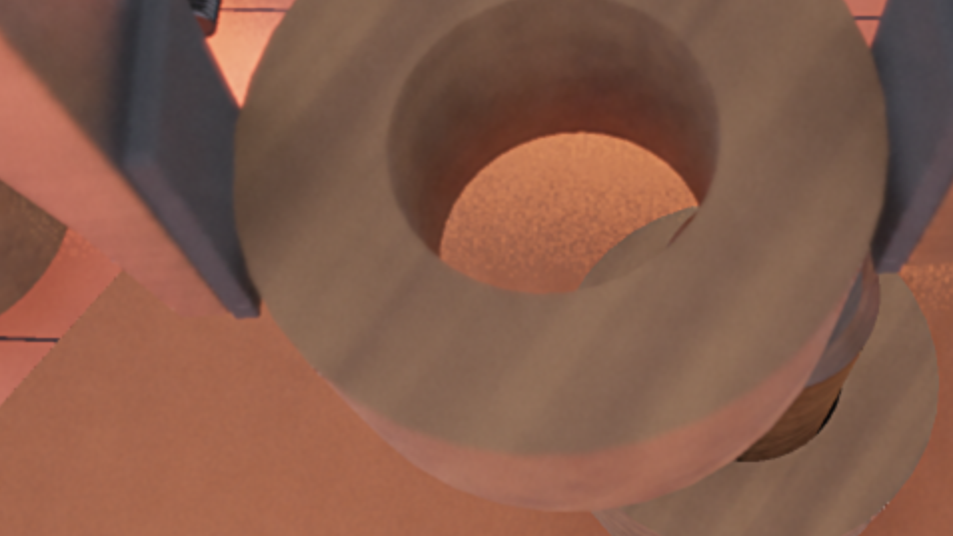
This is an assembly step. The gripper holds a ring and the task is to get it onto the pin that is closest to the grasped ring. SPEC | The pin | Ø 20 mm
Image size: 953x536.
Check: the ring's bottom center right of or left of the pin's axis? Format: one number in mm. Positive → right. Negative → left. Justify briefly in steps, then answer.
Bottom at (572, 253), pin at (770, 277)
Gap along the axis ≈ 11.1 mm
Pushed straight on, it lands at (578, 314)
Its miss has a component of 187.1 px left
Scale that way ≈ 11.4 px/mm
Offset = 187.1 / 11.4 = 16.4 mm
=> -16.4
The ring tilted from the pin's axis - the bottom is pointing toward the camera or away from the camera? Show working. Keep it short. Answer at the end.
Bottom at (572, 253)
10 mm back along its center line: (561, 190)
If it were straight, that would be at (566, 183)
The difference has a component of 7.3 px toward the camera
At about 12.83 px/mm, that's 7.3 / 12.83 = 0.6 mm
Its back end leans asin(0.6 / 10) = 3° that way, so its bottom points away from the camera
=> Away
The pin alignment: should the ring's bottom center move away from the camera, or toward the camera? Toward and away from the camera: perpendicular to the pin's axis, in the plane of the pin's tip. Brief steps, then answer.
Bottom at (572, 253), pin at (770, 277)
Gap along the axis ≈ 11.1 mm
Pushed straight on, it lands at (578, 314)
Its miss has a component of 53.7 px toward the camera
Scale that way ≈ 10.32 px/mm
Offset = 53.7 / 10.32 = 5.2 mm
=> Away
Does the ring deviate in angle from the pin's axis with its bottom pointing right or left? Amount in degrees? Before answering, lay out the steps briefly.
Bottom at (572, 253)
10 mm back along its center line: (561, 190)
If it were straight, that would be at (566, 183)
The difference has a component of 3.7 px left
At about 14.46 px/mm, that's 3.7 / 14.46 = 0.3 mm
Its back end leans asin(0.3 / 10) = 2° that way, so its bottom points right
=> Right, 2°
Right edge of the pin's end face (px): (862, 285)
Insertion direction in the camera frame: [0.05, 0.31, 0.95]
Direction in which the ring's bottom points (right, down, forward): [0.08, 0.26, 0.96]
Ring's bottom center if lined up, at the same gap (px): (789, 212)
